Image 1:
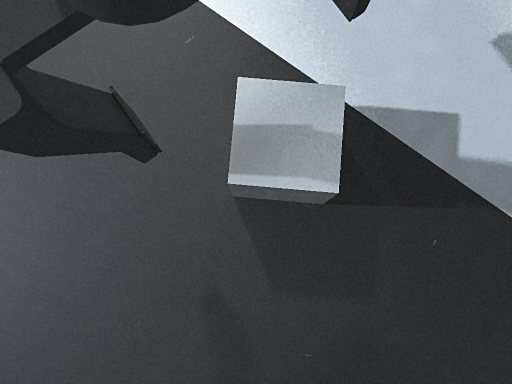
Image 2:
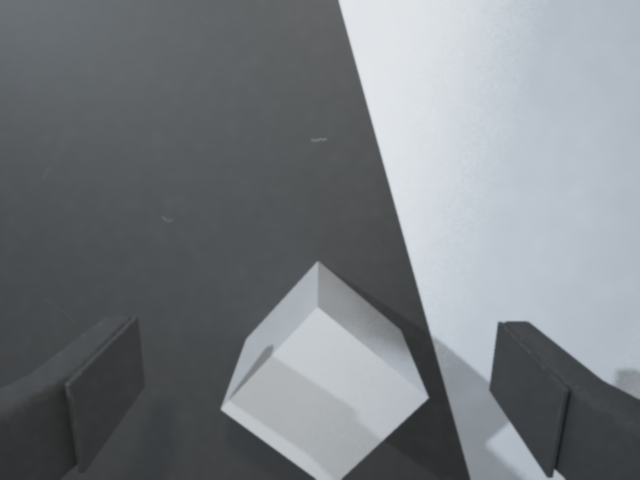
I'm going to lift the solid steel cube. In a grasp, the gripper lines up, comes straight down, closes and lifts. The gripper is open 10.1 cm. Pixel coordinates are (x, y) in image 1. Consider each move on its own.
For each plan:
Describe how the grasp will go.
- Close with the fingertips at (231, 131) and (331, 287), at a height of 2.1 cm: A finger hits the solid steel cube on the way in.
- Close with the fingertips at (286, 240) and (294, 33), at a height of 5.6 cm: The fingers miss it, and close on air.
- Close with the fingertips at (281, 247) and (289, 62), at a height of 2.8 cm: It's held firmly, and lifts cleanly.
